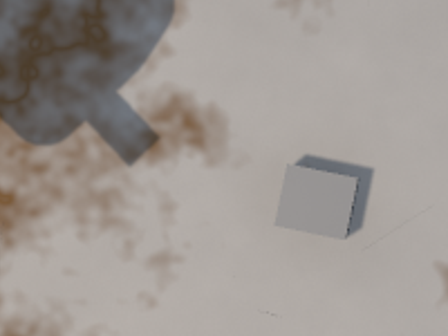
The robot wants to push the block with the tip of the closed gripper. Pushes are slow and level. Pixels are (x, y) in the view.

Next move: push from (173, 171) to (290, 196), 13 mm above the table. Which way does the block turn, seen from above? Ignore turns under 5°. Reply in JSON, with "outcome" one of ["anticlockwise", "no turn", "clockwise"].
{"outcome": "no turn"}
